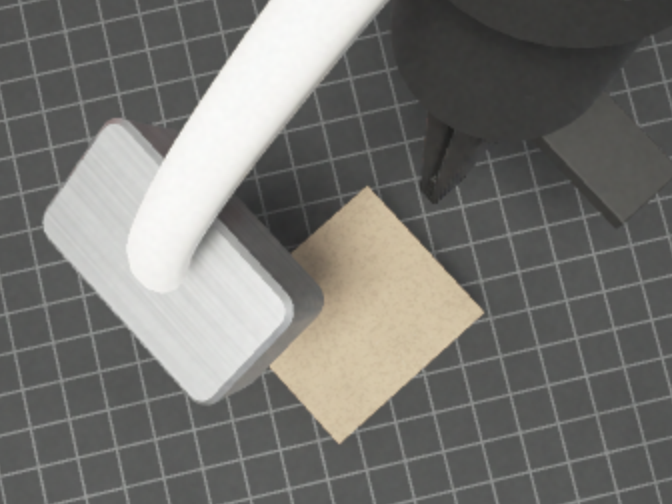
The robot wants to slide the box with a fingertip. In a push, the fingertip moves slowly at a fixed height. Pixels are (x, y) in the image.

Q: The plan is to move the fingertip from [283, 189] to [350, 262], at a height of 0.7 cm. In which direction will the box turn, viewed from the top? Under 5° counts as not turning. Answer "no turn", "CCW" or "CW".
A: CW
